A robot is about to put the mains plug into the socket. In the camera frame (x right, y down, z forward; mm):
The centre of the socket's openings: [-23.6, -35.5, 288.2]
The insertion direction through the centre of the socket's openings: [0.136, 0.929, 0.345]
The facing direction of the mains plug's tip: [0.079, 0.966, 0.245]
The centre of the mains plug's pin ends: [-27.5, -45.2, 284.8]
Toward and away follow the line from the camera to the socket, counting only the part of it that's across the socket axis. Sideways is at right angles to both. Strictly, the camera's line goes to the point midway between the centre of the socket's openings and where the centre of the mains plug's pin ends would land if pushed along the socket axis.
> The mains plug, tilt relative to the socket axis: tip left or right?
left
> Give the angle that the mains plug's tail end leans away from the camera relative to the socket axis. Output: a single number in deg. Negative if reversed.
+6
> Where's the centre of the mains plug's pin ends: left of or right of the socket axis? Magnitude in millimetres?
left, 2.4 mm
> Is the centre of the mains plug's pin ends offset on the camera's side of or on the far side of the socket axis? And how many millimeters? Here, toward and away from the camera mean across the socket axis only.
far side, 0.5 mm
